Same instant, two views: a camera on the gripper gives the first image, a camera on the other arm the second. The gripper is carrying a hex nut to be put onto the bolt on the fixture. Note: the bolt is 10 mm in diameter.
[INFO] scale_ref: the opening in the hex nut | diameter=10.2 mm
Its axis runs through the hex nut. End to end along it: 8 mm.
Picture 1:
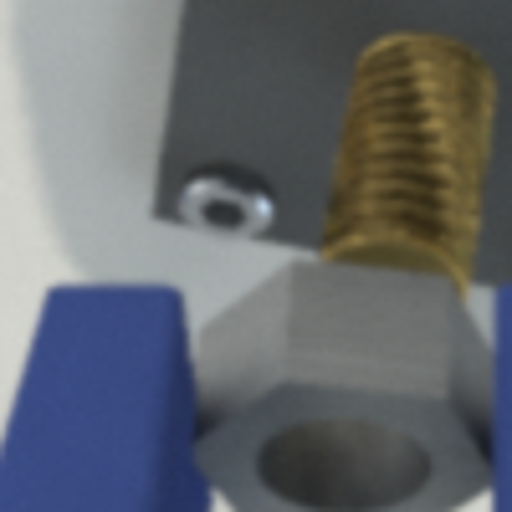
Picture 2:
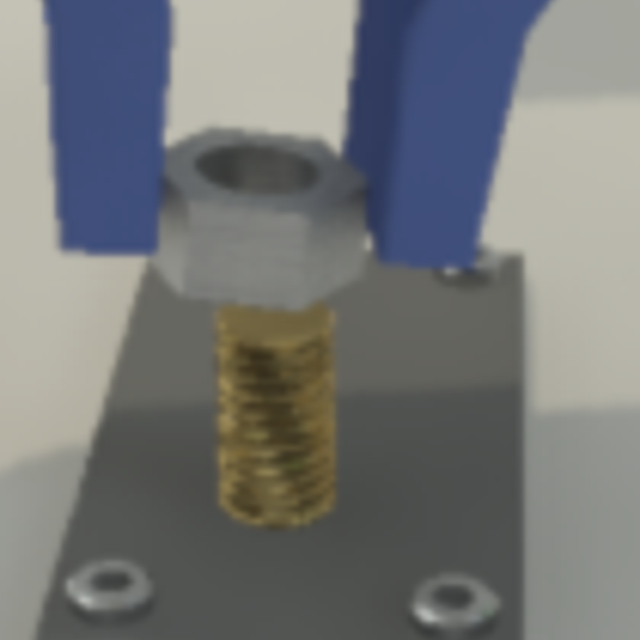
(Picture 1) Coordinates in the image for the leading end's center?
(350, 341)

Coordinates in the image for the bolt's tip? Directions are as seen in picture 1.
(391, 288)

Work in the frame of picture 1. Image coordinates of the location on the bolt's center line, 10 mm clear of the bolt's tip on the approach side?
(368, 428)

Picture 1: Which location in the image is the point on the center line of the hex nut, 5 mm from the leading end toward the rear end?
(346, 414)

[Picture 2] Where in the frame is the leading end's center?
(249, 264)

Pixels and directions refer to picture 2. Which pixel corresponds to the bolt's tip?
(273, 313)

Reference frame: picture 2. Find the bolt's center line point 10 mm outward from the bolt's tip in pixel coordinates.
(271, 202)

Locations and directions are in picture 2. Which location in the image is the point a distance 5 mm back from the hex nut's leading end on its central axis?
(254, 208)

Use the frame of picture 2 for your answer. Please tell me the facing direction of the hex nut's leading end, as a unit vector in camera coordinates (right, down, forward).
[-0.06, 0.93, 0.35]

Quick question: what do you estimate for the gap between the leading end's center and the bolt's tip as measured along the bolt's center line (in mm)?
4 mm

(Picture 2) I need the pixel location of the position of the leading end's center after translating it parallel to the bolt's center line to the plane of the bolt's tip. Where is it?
(250, 313)

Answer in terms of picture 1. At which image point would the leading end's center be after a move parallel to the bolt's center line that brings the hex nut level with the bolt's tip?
(360, 282)

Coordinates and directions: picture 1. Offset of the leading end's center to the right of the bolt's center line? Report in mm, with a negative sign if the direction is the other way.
-2

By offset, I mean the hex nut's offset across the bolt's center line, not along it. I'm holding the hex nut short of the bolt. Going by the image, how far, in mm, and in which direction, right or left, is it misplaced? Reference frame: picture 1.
2 mm, left

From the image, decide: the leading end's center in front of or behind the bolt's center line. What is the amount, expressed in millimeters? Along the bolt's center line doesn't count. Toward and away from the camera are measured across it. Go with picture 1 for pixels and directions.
0 mm

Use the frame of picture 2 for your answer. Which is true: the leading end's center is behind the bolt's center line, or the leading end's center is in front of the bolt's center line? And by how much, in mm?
0 mm

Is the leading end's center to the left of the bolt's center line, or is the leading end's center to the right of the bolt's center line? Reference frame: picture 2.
Left

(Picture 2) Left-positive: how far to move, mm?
-2 mm
